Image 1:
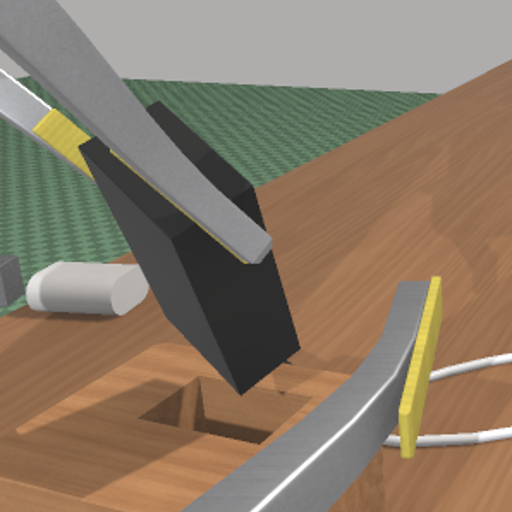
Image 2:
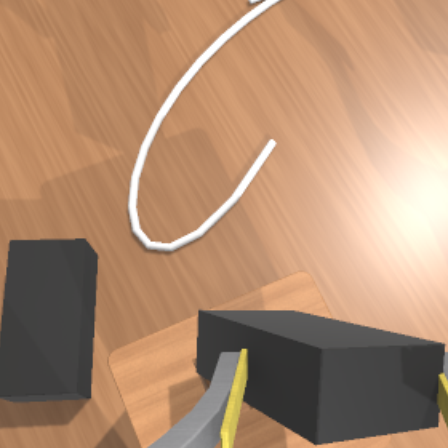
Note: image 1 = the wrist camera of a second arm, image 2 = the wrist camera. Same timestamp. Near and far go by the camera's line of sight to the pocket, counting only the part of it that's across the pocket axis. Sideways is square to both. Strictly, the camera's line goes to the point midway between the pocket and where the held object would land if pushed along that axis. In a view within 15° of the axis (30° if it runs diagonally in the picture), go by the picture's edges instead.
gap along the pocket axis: 18.7 mm
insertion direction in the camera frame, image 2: [-0.07, 0.28, 0.96]
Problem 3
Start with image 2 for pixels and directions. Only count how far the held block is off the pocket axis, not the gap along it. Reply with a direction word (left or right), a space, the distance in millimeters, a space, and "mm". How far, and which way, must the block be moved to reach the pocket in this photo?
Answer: right 3.0 mm
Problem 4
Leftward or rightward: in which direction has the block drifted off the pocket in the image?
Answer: Leftward
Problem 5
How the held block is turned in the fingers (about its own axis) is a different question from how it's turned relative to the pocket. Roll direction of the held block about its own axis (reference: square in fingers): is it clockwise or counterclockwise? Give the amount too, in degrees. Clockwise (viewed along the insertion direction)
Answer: 3.9 degrees clockwise
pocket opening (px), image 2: [256, 368]
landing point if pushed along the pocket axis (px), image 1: [241, 396]
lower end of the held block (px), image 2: [246, 339]
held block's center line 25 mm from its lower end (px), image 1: [212, 282]
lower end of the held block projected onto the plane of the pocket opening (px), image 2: [248, 352]
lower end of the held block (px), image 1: [233, 333]
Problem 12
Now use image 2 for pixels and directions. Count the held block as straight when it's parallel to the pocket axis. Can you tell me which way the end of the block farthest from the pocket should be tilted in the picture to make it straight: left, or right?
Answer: Left
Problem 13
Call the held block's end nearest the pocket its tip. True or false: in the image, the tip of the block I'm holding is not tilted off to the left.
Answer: False
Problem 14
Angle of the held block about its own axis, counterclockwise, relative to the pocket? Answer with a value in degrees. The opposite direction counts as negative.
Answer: -22.1
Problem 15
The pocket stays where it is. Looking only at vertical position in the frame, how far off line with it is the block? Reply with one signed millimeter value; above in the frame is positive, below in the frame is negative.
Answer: +5.5 mm
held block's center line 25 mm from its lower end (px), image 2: [284, 353]
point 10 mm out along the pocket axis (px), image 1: [222, 374]
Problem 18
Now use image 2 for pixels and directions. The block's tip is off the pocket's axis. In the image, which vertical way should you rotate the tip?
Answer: Down
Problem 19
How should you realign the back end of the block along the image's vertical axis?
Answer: Tilt it up
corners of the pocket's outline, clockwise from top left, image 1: [137, 418], [199, 375], [313, 397], [259, 444]
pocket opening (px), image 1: [227, 407]
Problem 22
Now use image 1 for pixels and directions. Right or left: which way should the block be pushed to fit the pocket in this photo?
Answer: It should be pushed to the left.
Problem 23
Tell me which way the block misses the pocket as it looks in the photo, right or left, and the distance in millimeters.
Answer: Right, 3.8 millimeters
